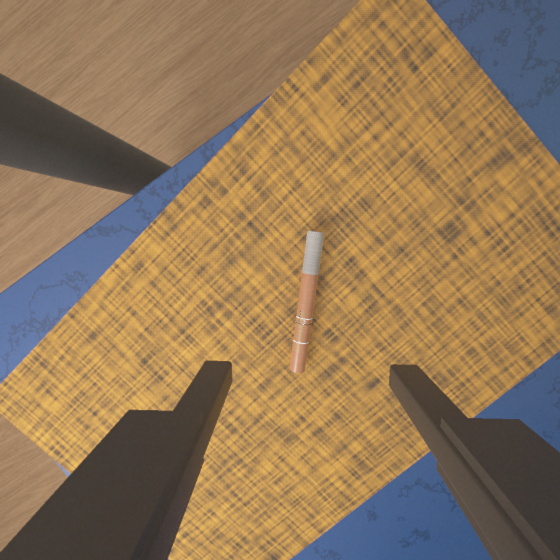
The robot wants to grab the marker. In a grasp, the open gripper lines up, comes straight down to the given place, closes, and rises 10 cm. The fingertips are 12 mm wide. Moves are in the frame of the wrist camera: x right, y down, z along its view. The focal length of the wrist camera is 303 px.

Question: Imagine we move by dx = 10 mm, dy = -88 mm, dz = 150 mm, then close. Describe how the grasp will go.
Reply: It's held firmly, and lifts cleanly.

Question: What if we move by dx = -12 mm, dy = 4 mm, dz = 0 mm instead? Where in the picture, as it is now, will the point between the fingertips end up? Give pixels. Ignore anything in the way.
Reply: (283, 381)

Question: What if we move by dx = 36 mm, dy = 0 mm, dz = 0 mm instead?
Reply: (388, 372)

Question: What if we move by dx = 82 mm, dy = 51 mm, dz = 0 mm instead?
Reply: (487, 484)

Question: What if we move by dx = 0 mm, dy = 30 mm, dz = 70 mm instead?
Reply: (299, 386)

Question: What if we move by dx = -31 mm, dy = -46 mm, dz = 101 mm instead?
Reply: (258, 275)

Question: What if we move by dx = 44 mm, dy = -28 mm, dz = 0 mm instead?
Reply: (406, 312)

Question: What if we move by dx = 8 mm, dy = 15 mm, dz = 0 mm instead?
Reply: (326, 406)

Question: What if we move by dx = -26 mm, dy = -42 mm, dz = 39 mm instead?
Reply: (259, 280)
